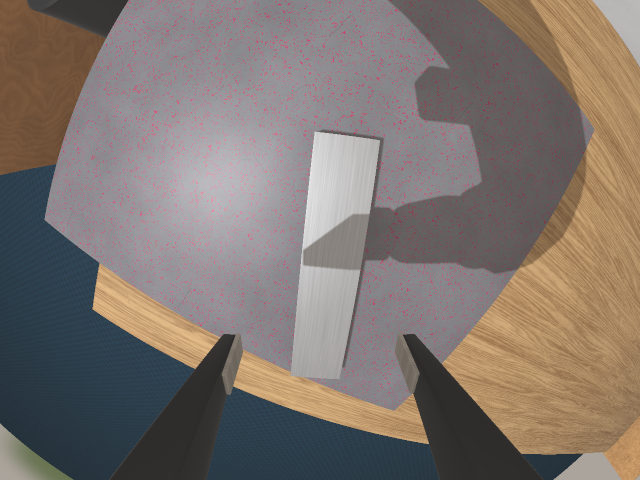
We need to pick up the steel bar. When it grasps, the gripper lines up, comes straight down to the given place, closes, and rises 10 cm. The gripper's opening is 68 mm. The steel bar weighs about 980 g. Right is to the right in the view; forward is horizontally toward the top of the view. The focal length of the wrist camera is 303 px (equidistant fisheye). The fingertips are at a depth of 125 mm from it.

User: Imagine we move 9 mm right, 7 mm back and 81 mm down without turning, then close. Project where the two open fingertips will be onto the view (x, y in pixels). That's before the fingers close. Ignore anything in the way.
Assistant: (280, 279) and (379, 279)

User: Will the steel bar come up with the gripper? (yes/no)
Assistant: no

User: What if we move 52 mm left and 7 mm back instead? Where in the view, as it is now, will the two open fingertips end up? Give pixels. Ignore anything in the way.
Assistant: (144, 346) and (279, 358)

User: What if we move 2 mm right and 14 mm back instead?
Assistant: (249, 365) and (395, 364)
